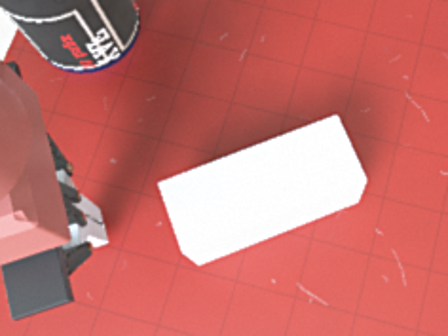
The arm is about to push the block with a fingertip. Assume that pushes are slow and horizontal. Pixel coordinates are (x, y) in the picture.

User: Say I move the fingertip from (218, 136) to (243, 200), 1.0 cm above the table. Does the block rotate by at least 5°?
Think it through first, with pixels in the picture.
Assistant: In the picture, it goes mostly down.
The center of mass is at (265, 193). Projected to the push's height, it's at (266, 198).
The push's line passes left of the center of mass.
Pushing down, left of the center of mass, turns it counterclockwise.
Answer: Yes.
